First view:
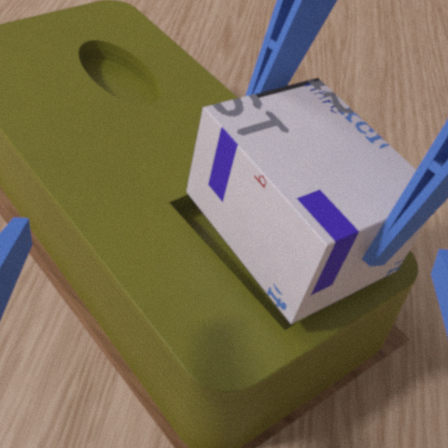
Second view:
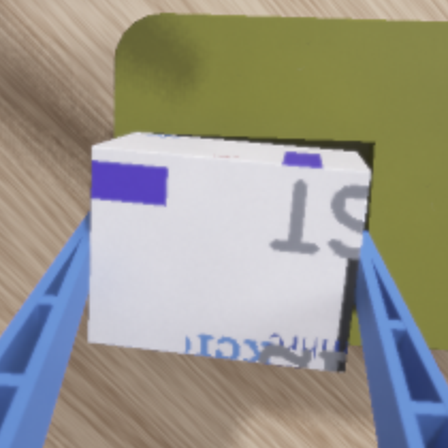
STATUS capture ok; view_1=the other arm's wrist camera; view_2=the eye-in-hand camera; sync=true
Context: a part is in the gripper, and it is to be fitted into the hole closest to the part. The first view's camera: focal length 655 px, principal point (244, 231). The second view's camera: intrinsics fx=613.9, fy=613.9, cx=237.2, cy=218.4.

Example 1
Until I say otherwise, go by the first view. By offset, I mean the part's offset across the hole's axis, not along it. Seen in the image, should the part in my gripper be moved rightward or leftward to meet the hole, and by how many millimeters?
Leftward, 2.8 mm
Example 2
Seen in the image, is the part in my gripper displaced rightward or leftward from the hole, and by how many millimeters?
Rightward, 2.8 mm
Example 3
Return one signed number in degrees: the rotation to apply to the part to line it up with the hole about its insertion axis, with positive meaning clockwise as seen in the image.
-2.7
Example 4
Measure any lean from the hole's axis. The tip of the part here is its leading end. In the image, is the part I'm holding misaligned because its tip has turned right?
No
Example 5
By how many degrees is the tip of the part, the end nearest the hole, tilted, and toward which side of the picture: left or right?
4.7° to the left
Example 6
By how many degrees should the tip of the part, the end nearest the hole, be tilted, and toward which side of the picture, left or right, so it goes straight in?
4.7° to the right
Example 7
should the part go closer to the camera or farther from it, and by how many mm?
farther from the camera, 3.7 mm
